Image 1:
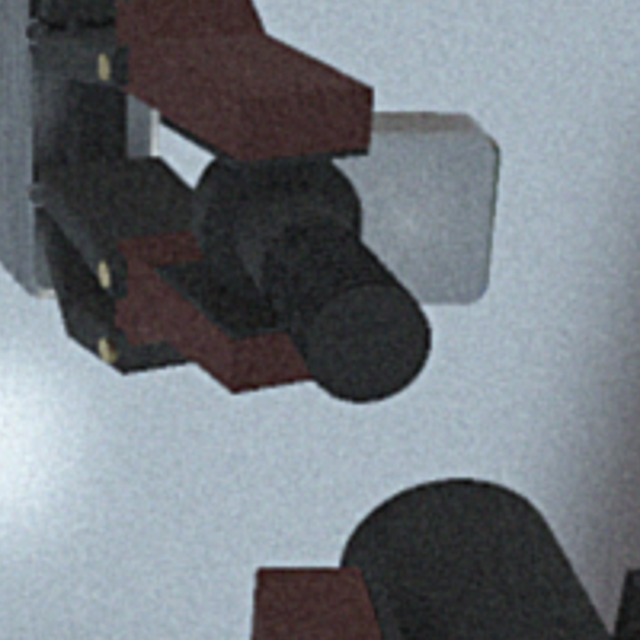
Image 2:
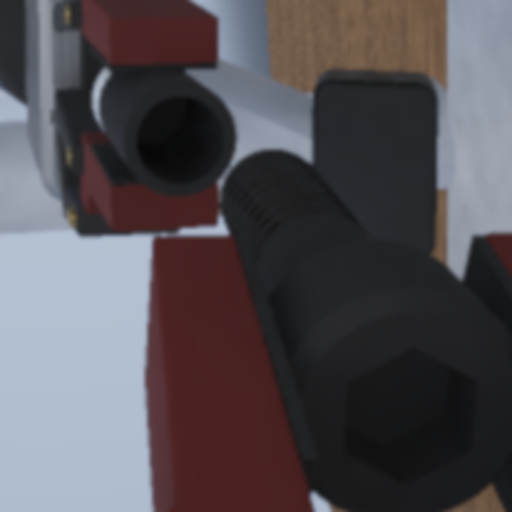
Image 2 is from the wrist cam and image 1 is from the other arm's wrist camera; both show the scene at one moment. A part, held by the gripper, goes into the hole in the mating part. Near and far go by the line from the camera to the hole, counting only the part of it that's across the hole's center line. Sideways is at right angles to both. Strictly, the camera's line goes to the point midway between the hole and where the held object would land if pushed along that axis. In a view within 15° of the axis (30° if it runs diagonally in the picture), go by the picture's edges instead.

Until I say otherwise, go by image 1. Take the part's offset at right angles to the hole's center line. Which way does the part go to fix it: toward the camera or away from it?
Away from the camera, 5.8 mm.
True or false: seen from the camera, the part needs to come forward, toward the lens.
False
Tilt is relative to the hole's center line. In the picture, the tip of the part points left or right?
right
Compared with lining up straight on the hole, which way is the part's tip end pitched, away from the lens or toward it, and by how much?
Toward the lens, 2°
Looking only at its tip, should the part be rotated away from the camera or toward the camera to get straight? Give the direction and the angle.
Away from the camera, 2°
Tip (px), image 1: (371, 348)
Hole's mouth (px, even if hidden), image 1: (445, 565)
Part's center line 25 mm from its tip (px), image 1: (315, 272)
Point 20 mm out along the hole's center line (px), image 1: (398, 452)
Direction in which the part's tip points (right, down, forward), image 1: [0.10, 0.33, -0.94]
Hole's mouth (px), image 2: (180, 140)
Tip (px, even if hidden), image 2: (270, 196)
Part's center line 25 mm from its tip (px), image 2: (318, 272)
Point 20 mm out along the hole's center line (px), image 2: (208, 169)
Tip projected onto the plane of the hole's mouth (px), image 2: (213, 143)
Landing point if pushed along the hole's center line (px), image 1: (444, 515)
